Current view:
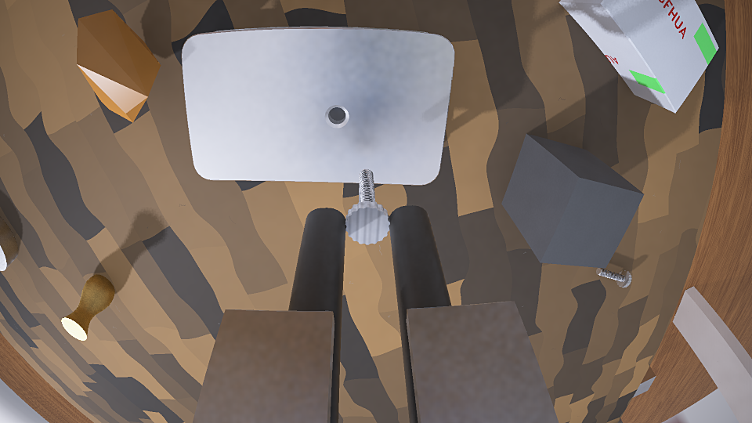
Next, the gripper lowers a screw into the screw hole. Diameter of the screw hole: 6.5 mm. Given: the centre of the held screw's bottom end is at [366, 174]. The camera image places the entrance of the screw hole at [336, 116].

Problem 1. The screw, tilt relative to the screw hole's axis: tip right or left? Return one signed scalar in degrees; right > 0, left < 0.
1
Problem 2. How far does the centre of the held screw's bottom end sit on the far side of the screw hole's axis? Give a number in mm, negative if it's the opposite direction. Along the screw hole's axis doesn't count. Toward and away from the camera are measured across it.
16
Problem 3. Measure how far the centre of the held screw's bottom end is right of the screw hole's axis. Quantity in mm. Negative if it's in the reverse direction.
11
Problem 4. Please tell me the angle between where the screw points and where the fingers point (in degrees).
4°
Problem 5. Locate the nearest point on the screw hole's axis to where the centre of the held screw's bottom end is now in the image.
[334, 127]
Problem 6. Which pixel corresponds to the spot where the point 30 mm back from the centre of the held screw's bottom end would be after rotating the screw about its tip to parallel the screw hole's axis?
[368, 220]
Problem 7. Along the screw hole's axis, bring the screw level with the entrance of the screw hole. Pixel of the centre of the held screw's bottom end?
[365, 159]
